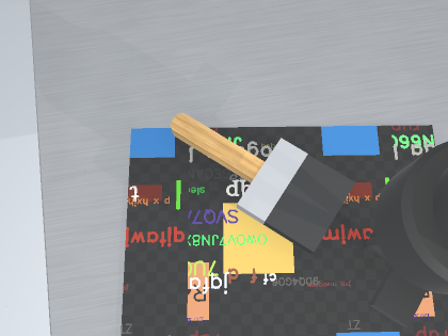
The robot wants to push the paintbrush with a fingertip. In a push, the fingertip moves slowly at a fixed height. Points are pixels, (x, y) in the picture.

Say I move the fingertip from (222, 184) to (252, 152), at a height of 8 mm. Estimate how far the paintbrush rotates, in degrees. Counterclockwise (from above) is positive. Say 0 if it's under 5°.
-23
